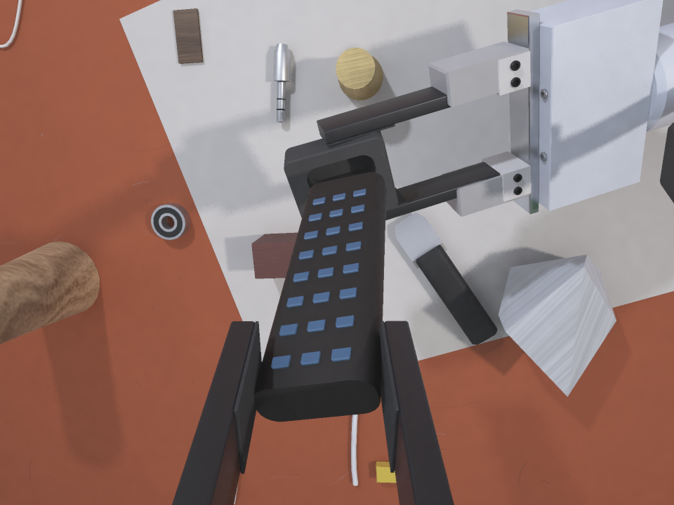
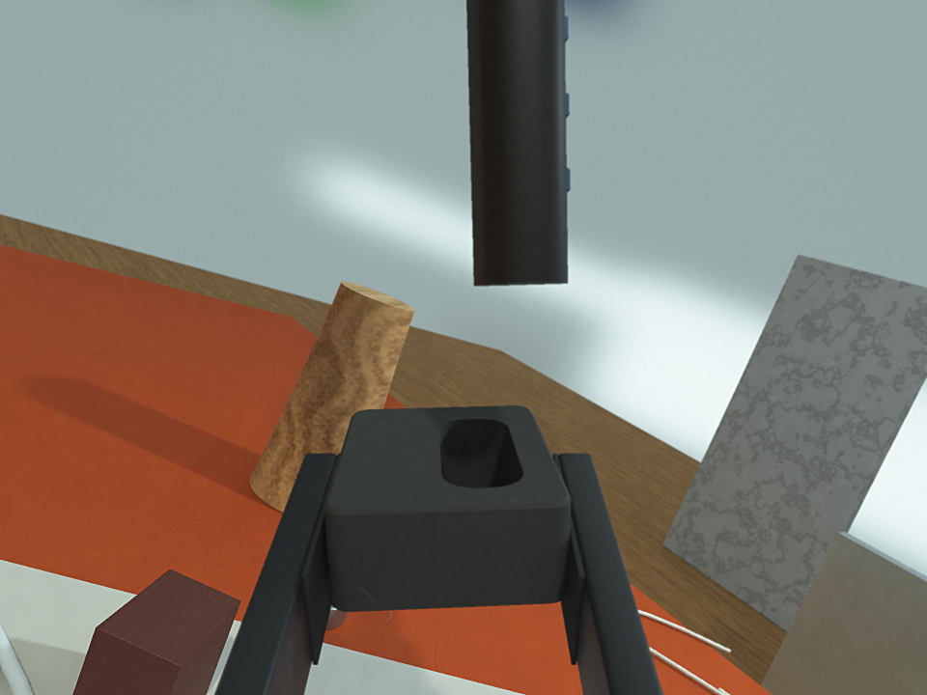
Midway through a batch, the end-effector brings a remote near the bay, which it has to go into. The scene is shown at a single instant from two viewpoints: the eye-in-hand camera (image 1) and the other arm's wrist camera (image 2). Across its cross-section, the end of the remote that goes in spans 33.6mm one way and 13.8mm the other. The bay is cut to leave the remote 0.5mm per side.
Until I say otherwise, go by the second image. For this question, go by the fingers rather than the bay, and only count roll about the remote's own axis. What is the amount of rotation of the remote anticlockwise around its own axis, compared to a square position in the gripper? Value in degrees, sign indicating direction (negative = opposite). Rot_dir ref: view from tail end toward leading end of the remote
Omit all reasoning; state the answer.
17

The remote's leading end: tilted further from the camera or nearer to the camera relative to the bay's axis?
Nearer

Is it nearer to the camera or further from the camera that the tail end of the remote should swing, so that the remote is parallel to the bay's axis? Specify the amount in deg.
Nearer, 9°

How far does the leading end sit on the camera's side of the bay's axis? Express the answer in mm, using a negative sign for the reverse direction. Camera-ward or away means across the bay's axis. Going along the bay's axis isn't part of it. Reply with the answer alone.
1.8

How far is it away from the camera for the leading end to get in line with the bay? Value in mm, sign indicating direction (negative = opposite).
1.8

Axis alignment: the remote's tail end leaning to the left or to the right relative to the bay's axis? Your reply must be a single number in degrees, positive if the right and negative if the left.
-1

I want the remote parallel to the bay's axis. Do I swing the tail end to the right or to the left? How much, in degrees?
Right, 1°

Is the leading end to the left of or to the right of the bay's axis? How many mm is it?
Right, 7.2 mm

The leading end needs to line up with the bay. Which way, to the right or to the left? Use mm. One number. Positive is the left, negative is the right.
7.2

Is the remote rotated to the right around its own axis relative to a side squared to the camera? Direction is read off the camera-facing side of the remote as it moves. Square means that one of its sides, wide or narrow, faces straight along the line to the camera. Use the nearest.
Yes

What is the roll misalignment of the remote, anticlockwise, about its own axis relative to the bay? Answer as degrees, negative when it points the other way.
1
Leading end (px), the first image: (347, 191)
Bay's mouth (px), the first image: (341, 175)
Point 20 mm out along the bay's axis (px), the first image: (344, 193)
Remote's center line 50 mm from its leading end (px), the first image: (336, 261)
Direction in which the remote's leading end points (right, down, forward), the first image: [0.09, -0.59, 0.80]
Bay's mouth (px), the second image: (477, 449)
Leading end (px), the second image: (516, 285)
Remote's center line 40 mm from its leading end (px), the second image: (512, 56)
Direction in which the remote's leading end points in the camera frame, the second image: [0.03, 1.00, 0.09]
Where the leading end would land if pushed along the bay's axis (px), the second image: (515, 453)
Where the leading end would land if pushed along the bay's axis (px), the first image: (342, 161)

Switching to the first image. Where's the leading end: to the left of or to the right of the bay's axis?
Right

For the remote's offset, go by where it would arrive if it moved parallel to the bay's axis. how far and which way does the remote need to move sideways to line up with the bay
1.6 mm left
